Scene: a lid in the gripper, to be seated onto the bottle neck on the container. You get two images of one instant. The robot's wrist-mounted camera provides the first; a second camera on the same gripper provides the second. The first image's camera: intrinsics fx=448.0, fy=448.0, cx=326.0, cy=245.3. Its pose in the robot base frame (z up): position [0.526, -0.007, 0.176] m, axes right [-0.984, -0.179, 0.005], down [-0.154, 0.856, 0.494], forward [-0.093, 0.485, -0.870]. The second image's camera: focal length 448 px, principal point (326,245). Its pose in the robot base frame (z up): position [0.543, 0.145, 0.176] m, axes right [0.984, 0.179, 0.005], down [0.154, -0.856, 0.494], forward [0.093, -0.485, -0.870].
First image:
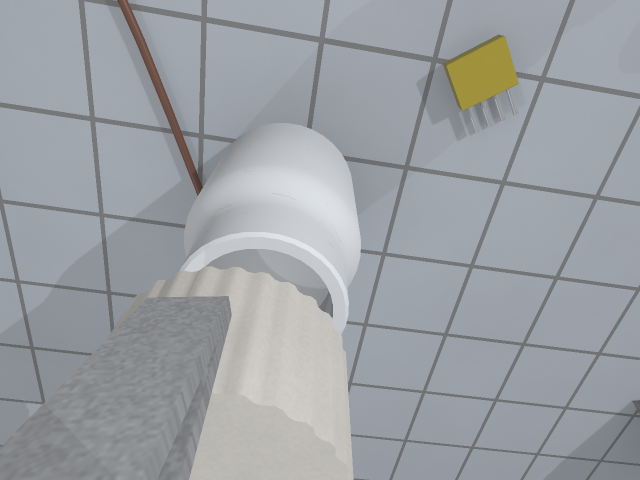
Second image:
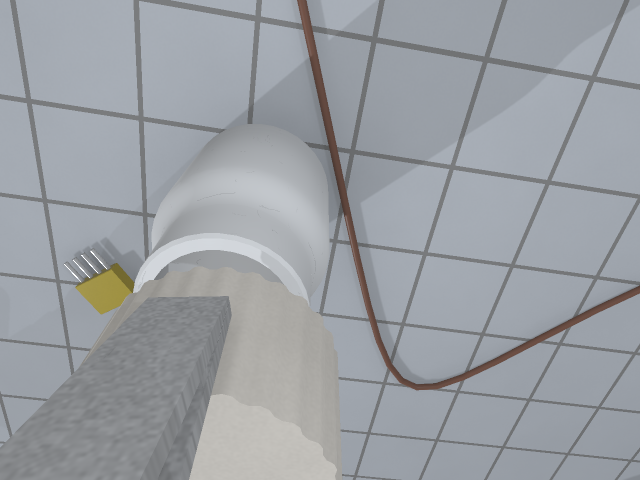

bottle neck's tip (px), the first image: (261,311)
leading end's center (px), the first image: (232,362)
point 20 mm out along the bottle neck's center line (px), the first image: (250,366)
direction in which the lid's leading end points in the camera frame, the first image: [-0.01, -0.49, 0.87]
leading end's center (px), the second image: (224,362)
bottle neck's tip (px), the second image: (221,312)
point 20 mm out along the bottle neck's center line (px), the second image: (204,367)
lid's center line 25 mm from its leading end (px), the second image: (197,462)
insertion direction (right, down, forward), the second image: [-0.01, -0.49, 0.87]
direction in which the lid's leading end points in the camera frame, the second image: [-0.01, -0.49, 0.87]
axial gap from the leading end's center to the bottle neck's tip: 18.6 mm
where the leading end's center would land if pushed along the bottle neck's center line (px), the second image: (237,311)
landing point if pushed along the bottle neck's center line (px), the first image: (245,311)
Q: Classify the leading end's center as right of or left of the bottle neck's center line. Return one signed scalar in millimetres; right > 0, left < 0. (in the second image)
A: 4.0
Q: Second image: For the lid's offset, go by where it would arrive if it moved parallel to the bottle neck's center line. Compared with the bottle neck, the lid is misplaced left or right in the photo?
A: Right
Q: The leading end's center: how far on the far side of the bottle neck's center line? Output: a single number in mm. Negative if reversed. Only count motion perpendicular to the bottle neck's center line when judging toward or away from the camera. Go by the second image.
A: -1.5
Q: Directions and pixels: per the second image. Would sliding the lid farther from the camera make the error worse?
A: No
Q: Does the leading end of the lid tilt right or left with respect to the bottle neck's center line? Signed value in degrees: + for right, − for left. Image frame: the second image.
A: 0
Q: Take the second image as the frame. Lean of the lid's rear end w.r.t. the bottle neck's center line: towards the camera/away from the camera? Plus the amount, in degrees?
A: 0 deg
